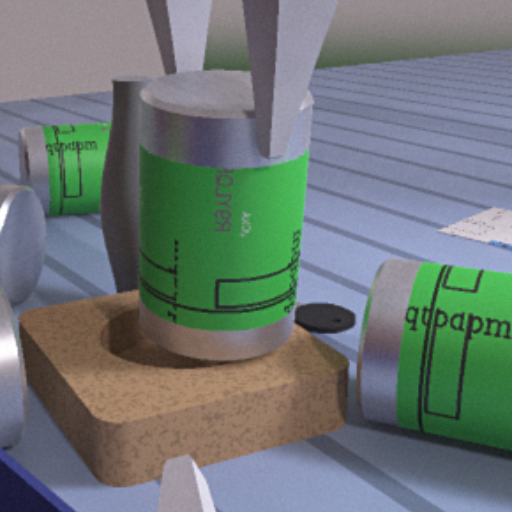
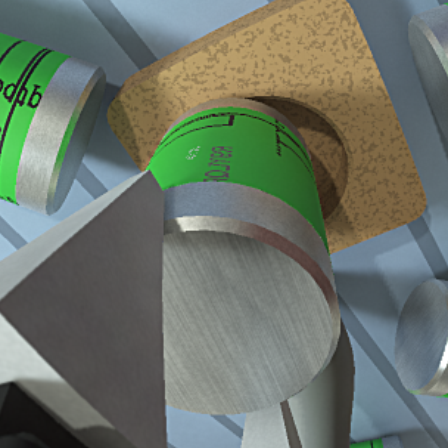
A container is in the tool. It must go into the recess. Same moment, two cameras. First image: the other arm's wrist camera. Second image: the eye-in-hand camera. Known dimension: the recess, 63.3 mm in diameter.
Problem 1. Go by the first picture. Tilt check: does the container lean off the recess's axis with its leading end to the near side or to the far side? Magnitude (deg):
Far side, 6°
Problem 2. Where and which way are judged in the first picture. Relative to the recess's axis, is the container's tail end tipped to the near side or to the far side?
Near side
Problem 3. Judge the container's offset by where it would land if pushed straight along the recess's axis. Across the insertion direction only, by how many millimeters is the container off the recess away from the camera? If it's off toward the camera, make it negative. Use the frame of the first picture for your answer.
-5 mm
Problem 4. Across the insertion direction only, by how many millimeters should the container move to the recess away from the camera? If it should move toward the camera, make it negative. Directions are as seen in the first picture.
+5 mm
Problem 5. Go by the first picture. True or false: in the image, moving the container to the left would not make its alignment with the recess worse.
True
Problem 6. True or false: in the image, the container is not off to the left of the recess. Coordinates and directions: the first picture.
True
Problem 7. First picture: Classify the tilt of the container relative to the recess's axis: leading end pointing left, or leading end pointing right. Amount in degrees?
Left, 2°
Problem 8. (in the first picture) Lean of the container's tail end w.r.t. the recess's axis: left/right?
Right
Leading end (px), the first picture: [215, 323]
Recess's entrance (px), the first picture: [182, 329]
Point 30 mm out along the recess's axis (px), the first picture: [181, 254]
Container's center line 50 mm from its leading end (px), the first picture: [221, 199]
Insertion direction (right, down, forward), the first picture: [0.02, 0.95, 0.30]
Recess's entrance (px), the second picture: [267, 178]
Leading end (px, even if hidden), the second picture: [233, 172]
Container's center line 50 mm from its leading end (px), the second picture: [223, 242]
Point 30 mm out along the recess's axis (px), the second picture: [269, 224]
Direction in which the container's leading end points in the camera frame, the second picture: [0.04, -0.50, 0.87]
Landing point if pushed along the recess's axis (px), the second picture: [233, 166]
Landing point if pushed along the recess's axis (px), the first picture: [215, 335]
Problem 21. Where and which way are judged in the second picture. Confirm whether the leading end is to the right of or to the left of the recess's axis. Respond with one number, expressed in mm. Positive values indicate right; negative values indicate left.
-13
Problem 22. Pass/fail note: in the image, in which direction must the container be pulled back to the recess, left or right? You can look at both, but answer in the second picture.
Right
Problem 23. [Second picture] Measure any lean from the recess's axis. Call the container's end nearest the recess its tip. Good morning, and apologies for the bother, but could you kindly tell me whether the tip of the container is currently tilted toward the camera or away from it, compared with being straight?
Away
